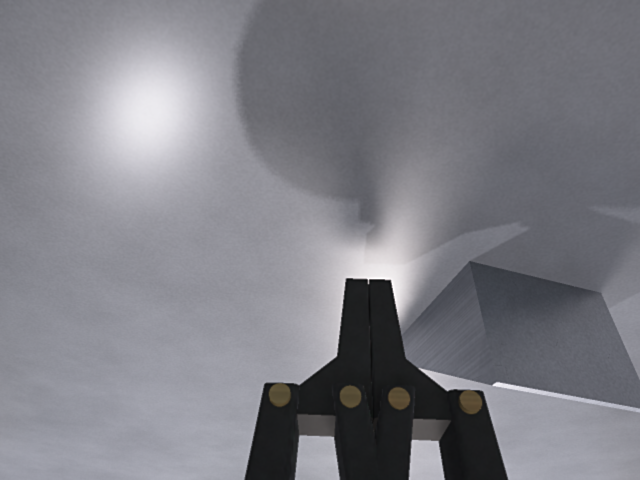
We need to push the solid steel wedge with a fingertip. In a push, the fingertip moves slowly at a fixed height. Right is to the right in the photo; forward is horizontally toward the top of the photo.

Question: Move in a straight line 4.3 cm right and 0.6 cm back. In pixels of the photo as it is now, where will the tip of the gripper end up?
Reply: [516, 310]

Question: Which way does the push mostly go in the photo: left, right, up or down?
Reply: right

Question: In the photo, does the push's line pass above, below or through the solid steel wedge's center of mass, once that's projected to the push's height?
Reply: Above it

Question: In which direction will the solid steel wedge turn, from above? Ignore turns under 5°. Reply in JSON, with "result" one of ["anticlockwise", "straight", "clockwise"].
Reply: {"result": "clockwise"}

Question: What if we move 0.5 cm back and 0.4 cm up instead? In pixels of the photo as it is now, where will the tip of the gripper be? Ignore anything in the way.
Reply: [365, 313]

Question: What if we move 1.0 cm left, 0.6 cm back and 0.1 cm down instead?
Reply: [331, 299]

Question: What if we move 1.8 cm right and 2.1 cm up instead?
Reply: [444, 366]

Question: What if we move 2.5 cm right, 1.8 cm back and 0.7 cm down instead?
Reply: [442, 310]
